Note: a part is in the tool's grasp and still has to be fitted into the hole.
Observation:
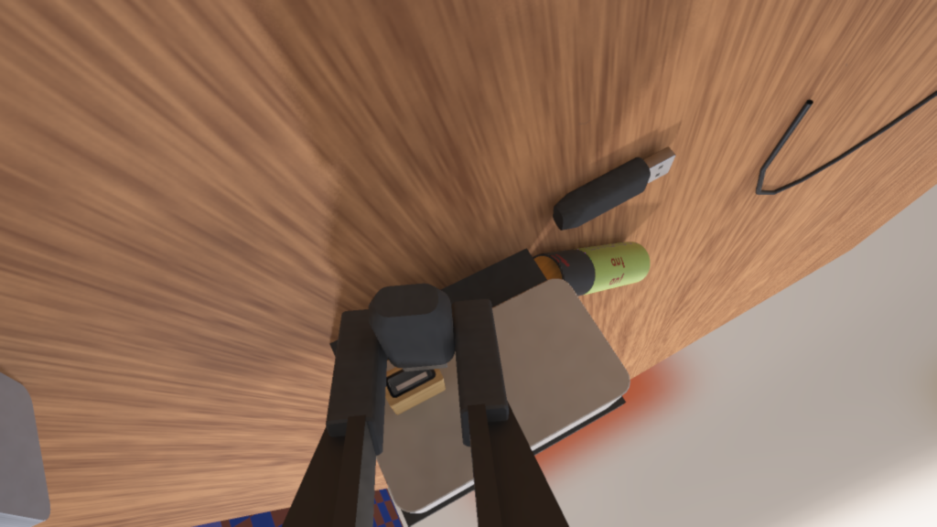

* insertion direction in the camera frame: [0.01, 0.43, 0.90]
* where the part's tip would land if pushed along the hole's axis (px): (427, 370)
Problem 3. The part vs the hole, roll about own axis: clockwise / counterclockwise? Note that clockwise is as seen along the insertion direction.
clockwise
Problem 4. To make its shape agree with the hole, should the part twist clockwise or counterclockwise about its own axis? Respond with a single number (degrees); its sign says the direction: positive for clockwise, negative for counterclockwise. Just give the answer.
-23
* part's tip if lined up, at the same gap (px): (406, 369)
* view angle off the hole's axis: 15°
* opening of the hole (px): (410, 377)
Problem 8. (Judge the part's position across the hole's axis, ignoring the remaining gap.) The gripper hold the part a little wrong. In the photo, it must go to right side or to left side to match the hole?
Left side
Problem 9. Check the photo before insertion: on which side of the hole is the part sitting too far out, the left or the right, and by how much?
The right, 5.1 mm
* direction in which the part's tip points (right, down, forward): [0.01, 0.42, 0.91]
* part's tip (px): (425, 361)
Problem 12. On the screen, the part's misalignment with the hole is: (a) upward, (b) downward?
(a) upward
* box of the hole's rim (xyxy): [387, 360, 433, 395]
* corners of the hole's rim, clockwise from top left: (387, 380), (425, 360), (433, 375), (394, 395)
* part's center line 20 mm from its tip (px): (418, 340)
